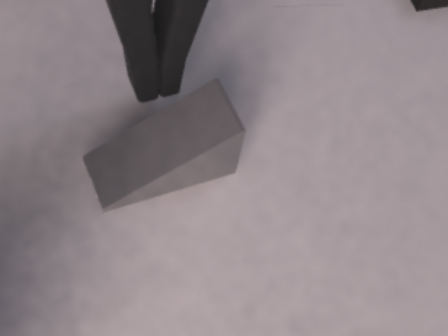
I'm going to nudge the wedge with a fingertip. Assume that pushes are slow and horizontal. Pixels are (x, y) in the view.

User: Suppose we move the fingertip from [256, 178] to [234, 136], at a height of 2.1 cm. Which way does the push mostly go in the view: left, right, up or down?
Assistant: up

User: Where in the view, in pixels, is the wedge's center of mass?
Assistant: [178, 147]

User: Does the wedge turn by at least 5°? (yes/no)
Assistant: yes
